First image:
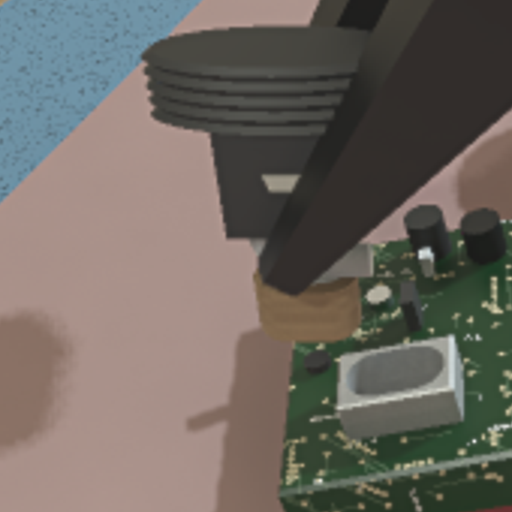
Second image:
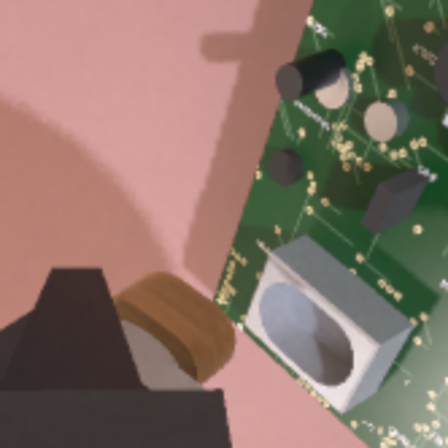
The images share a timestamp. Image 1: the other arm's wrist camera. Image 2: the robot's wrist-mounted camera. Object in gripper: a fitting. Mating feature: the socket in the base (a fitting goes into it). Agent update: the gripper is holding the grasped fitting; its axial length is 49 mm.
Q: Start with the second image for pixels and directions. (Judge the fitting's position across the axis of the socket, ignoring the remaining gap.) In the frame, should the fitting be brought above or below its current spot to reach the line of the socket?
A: Below

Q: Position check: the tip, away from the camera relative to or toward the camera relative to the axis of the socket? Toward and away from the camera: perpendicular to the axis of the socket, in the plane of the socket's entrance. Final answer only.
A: away

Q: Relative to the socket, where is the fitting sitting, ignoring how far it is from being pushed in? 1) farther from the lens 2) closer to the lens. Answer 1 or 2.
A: 1

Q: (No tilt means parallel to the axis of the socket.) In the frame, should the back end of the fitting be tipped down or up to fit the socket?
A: up

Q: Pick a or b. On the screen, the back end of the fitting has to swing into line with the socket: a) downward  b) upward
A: b

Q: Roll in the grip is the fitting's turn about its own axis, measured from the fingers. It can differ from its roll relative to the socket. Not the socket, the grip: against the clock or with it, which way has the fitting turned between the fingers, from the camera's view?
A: with

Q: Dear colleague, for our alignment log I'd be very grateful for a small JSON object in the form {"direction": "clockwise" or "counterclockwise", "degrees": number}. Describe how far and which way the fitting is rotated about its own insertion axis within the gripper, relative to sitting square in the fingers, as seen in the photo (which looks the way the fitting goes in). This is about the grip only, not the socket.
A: {"direction": "clockwise", "degrees": 15}

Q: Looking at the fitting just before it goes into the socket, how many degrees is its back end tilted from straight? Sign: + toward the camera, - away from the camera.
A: +9°

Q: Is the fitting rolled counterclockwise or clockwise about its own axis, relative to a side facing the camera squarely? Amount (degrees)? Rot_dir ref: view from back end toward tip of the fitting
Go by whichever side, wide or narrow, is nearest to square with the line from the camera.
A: counterclockwise, 24°

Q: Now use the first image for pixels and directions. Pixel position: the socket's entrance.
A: (394, 370)

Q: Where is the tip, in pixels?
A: (311, 324)

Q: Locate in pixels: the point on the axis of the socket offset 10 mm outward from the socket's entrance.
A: (379, 326)

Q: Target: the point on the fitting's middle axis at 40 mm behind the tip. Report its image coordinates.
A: (284, 104)

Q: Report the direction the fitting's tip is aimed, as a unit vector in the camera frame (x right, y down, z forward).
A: [-0.01, 0.73, 0.68]

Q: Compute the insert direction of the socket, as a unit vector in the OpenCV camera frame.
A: [0.18, 0.66, 0.73]

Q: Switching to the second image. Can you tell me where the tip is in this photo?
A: (187, 318)

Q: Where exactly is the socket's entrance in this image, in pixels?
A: (304, 334)

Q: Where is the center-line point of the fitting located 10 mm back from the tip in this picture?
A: (143, 350)

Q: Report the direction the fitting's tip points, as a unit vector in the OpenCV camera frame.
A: [0.63, -0.48, 0.61]

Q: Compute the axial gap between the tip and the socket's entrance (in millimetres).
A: 12.8 mm

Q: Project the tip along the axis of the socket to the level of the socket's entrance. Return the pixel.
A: (251, 286)

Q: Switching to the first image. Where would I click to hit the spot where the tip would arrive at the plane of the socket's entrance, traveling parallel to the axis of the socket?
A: (333, 380)
